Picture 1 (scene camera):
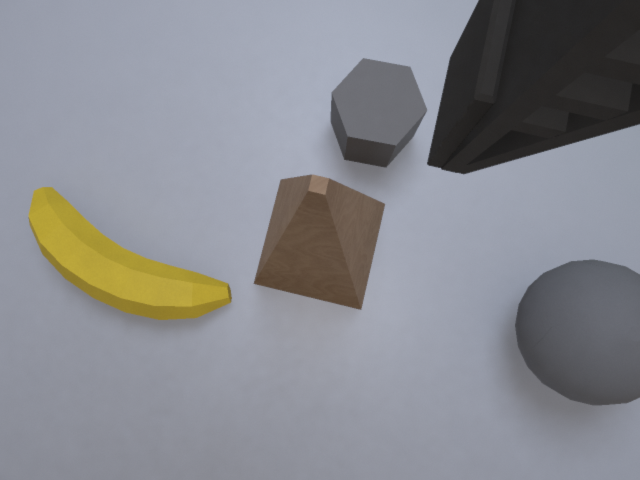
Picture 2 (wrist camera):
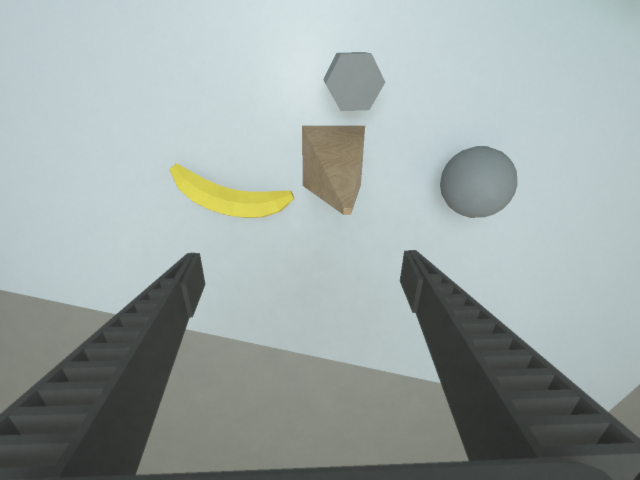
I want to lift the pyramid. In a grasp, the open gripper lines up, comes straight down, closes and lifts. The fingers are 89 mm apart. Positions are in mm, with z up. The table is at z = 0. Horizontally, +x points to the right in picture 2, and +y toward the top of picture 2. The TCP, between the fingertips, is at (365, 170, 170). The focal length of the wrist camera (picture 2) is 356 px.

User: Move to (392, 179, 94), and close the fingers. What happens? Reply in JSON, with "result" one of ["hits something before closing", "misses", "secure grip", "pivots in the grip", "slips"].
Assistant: {"result": "secure grip"}

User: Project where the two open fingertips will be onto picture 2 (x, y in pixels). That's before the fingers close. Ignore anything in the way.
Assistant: (272, 185) and (414, 184)

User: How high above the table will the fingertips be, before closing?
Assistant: 94 mm

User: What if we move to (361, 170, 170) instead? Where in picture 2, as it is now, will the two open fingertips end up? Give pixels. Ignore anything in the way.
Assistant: (193, 269) and (392, 266)

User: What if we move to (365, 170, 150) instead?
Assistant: (213, 245) and (391, 243)
